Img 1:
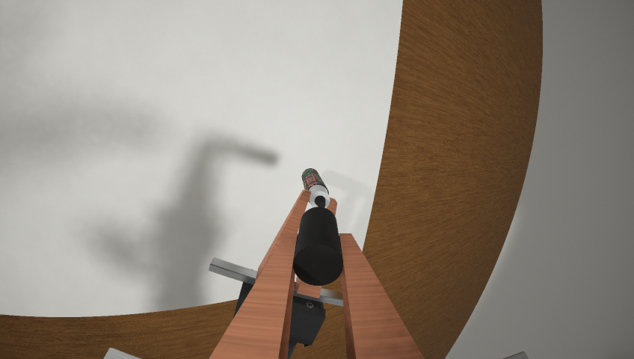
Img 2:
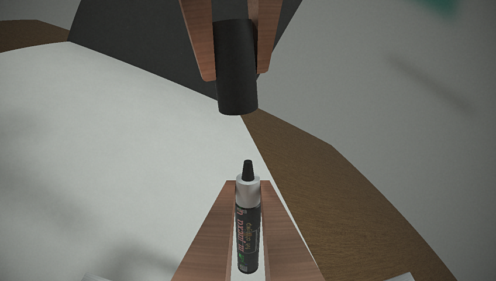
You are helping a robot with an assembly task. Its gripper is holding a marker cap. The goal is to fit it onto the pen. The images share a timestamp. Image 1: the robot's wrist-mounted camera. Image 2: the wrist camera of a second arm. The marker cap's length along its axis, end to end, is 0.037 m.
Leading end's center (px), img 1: (318, 223)
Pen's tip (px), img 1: (321, 205)
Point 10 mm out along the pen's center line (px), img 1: (324, 210)
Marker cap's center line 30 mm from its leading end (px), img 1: (318, 255)
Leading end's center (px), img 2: (238, 108)
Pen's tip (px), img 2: (248, 161)
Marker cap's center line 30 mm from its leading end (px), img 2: (231, 38)
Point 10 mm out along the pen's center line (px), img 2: (248, 142)
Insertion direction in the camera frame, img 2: [0.00, 0.92, 0.39]
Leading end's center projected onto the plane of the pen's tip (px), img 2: (239, 163)
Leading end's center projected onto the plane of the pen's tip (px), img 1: (313, 207)

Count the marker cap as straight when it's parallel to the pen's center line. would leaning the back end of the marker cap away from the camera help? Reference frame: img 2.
yes

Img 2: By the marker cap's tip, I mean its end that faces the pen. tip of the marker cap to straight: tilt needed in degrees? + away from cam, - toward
-5°

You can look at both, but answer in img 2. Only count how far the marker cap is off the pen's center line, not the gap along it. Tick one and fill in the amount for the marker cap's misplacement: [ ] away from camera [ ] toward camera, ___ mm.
Toward camera, 2.3 mm

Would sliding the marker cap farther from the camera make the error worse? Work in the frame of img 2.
No
